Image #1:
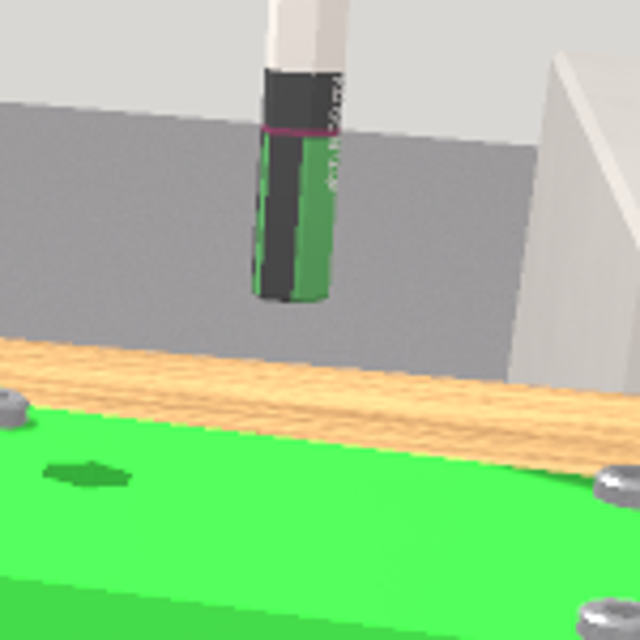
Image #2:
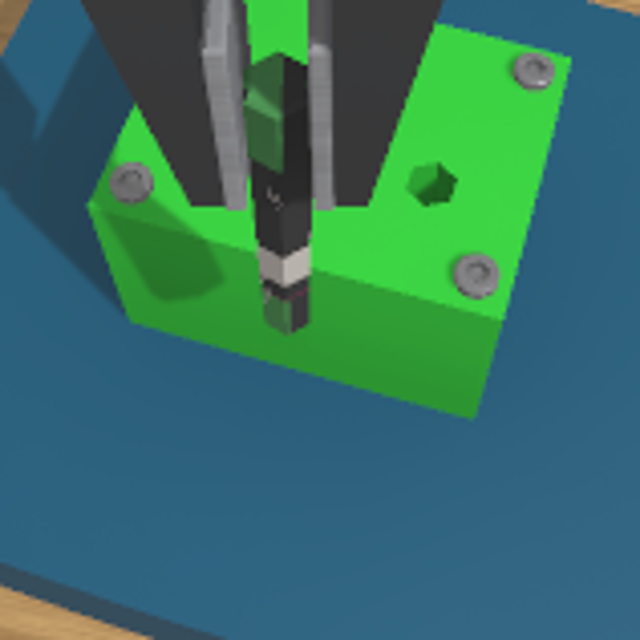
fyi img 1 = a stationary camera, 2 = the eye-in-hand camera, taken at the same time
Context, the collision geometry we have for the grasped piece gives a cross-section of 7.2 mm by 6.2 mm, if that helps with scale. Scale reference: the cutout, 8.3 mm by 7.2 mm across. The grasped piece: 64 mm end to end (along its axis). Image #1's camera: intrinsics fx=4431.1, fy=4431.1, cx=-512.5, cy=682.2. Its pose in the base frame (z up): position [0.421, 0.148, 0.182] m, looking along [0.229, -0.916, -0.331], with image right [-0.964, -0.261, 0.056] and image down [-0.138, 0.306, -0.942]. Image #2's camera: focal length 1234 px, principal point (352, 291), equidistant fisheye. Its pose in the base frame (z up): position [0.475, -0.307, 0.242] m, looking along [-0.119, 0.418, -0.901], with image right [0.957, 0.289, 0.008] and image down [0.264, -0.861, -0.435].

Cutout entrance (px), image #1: (87, 474)
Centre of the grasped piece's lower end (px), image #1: (289, 298)
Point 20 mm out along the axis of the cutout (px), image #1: (112, 241)
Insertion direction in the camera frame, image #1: [-0.06, 0.94, 0.33]
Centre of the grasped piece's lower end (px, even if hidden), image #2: (287, 312)
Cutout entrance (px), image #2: (431, 184)
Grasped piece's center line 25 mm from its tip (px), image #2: (284, 245)
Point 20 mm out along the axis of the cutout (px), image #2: (440, 111)
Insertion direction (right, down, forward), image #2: [-0.01, 0.43, 0.90]
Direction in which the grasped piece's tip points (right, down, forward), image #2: [-0.03, 0.34, 0.94]
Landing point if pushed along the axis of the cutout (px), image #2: (290, 339)
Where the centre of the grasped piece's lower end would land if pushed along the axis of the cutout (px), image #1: (277, 400)
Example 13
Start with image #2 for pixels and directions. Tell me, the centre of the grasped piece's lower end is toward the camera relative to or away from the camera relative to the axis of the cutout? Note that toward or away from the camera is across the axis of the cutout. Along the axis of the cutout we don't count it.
Toward
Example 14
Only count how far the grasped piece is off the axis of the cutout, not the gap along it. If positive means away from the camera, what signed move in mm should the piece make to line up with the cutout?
+27 mm
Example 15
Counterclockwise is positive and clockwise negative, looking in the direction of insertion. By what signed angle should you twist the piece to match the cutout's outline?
-17°
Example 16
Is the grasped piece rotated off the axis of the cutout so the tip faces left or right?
Left
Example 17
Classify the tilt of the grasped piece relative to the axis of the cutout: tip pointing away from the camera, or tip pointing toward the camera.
Away
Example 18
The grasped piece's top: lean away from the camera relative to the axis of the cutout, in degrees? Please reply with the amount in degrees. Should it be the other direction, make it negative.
-6
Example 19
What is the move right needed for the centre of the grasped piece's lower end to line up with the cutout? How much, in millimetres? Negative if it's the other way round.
20
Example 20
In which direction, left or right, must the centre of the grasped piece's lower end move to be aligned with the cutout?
Right
